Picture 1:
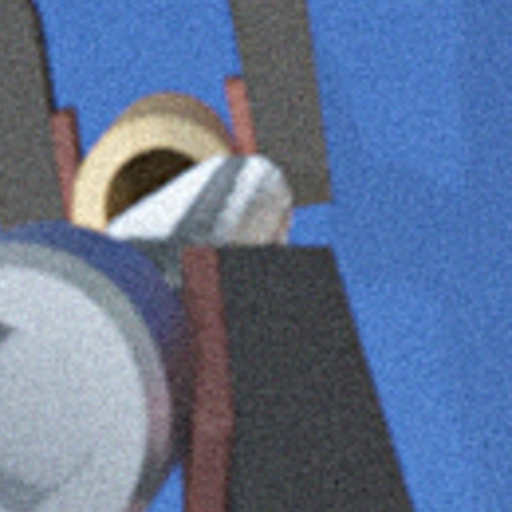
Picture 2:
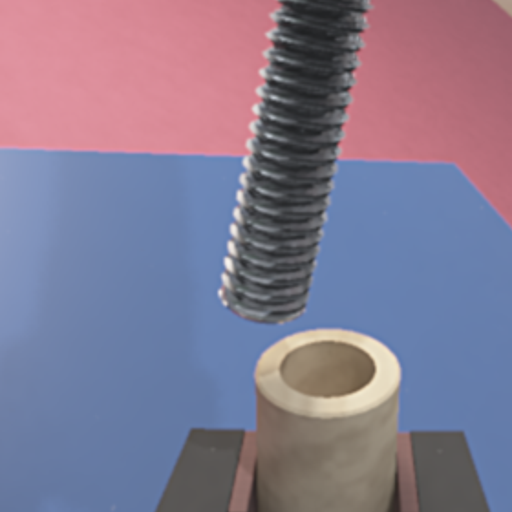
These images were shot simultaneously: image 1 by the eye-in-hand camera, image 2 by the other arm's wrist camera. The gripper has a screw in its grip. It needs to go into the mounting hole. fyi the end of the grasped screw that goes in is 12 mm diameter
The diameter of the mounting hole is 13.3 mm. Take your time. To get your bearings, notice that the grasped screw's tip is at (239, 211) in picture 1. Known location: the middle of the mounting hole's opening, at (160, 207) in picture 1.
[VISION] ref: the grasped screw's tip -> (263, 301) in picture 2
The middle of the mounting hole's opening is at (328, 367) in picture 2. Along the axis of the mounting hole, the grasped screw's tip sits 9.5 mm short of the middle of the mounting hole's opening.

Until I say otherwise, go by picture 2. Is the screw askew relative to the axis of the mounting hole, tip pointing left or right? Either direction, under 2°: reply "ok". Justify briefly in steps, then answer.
Tip at (263, 301)
30 mm back along its center line: (306, 87)
If it were straight, that would be at (260, 81)
The difference has a component of 46.2 px right
At about 8.22 px/mm, that's 46.2 / 8.22 = 5.6 mm
Its back end leans asin(5.6 / 30) = 11° that way, so its tip points left
Answer: left
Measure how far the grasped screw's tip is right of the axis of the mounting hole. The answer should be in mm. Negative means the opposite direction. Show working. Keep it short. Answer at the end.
Tip at (263, 301), mounting hole at (328, 367)
Gap along the axis ≈ 9.5 mm
Pushed straight in, it lands at (264, 363)
Its miss has a component of 63.9 px left
Scale that way ≈ 7.33 px/mm
Offset = 63.9 / 7.33 = 8.7 mm
Answer: -8.7
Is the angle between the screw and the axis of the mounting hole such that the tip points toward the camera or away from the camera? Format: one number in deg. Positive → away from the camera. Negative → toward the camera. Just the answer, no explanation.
2
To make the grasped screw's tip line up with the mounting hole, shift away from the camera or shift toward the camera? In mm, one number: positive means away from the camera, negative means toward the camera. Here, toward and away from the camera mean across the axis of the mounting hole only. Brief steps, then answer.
Tip at (263, 301), mounting hole at (328, 367)
Gap along the axis ≈ 9.5 mm
Pushed straight in, it lands at (264, 363)
Its miss has a component of 6.4 px away from the camera
Scale that way ≈ 4.31 px/mm
Offset = 6.4 / 4.31 = 1.5 mm
Answer: -1.5
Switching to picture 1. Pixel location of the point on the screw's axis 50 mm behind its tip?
(130, 308)
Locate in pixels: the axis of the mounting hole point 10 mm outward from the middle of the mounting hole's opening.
(157, 219)
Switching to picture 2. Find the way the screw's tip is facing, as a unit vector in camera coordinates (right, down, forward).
[-0.22, 0.94, 0.28]
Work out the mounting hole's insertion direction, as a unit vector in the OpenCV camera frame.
[-0.03, 0.96, 0.27]
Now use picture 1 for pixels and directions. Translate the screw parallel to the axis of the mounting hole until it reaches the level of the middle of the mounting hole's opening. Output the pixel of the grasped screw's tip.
(237, 200)
